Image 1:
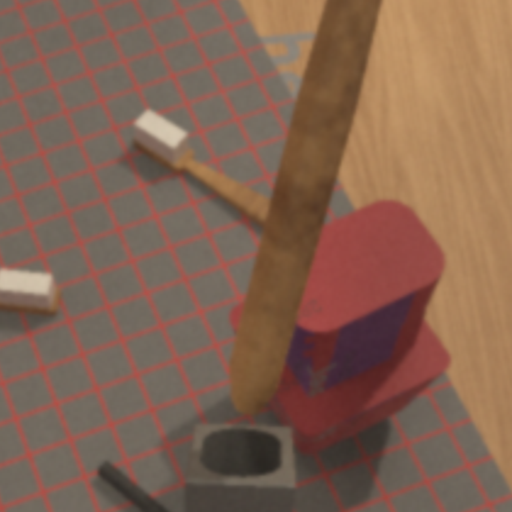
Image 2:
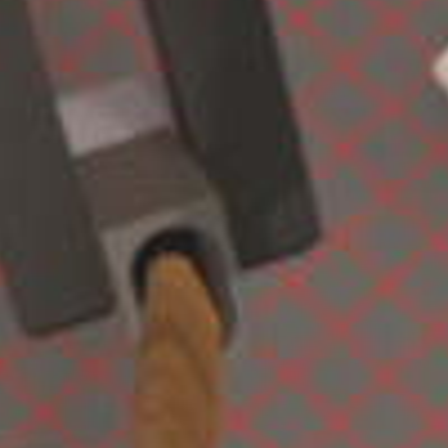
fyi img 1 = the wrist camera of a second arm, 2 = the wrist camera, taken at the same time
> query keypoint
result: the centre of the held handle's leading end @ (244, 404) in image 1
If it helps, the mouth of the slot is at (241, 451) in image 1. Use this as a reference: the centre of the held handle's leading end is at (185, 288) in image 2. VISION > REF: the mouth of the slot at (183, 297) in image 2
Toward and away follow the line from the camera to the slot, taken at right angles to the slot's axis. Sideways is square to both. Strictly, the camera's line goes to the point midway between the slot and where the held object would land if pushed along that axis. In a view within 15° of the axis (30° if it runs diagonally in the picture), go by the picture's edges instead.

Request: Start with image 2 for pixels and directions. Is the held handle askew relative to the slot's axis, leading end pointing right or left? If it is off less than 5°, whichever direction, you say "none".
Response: right

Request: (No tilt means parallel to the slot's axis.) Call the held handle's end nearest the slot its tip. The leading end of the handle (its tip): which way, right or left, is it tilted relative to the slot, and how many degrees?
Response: Right, 12°
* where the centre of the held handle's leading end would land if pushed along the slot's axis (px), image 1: (241, 462)
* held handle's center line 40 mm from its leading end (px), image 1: (334, 72)

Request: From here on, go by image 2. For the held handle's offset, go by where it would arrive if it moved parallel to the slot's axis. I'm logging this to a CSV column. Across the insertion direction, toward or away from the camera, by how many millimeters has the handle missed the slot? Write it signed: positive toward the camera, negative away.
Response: 4.0

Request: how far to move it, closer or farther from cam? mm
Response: farther, 4.0 mm

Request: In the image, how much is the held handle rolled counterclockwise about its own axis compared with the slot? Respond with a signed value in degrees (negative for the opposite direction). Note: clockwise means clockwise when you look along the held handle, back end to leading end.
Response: 11

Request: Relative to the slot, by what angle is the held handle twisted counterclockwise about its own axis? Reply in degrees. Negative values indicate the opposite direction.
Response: 11
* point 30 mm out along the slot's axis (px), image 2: (232, 389)
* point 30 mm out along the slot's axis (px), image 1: (251, 227)
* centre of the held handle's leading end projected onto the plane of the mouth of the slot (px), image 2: (174, 266)
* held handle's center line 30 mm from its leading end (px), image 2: (176, 399)
